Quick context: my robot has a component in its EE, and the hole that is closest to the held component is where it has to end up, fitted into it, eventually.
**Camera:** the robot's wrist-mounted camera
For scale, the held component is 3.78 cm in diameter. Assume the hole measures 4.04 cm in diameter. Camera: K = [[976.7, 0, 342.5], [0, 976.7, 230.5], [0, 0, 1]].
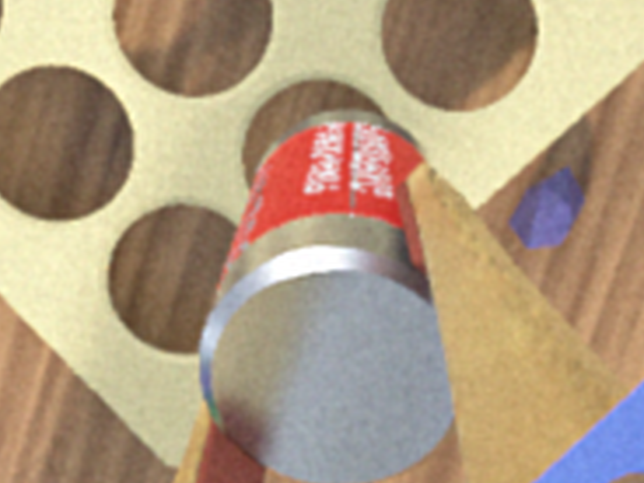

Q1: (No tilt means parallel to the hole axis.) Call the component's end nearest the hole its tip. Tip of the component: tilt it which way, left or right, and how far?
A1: 3° to the left

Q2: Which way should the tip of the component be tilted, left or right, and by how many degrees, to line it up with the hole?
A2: Left, 3 degrees

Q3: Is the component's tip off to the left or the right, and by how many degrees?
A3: The right, 3°

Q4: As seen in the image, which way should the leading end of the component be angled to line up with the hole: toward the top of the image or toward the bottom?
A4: bottom

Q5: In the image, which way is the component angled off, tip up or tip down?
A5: Tip up

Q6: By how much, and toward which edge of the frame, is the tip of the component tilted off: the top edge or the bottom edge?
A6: 15° toward the top edge

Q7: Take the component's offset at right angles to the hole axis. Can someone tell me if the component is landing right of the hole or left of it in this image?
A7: It's landing right of it.

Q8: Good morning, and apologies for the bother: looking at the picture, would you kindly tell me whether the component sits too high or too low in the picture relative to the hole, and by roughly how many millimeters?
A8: Too low, by 5 mm

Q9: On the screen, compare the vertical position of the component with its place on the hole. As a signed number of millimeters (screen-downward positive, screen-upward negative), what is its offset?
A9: +5 mm

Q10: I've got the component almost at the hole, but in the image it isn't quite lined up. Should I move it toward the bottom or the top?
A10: top
